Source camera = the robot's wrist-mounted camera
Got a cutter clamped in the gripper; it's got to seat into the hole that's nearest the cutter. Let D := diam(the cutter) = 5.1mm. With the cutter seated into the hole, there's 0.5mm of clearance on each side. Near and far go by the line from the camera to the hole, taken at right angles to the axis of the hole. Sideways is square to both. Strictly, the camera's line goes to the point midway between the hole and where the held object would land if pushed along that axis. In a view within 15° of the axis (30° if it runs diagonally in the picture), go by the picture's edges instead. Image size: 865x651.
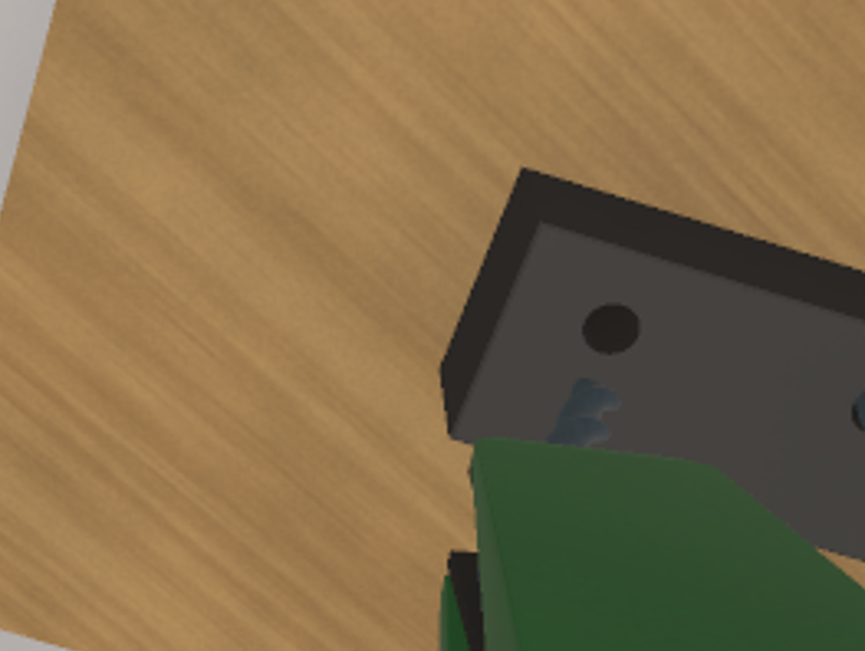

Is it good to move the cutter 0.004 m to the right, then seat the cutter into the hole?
Not yet. Tilt the cutter's back end 8° to the right and 20° away from the viewer, pivoting on its leading end. Then make that move, and guide it straight in.
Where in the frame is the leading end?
[596, 394]
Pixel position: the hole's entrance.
[611, 329]
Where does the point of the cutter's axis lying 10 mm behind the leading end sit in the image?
[587, 417]
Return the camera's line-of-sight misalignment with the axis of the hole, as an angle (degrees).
28
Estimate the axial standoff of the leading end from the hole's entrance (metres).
0.012
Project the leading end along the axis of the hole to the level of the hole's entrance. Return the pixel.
[579, 342]
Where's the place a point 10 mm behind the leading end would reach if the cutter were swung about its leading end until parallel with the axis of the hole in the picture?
[613, 445]
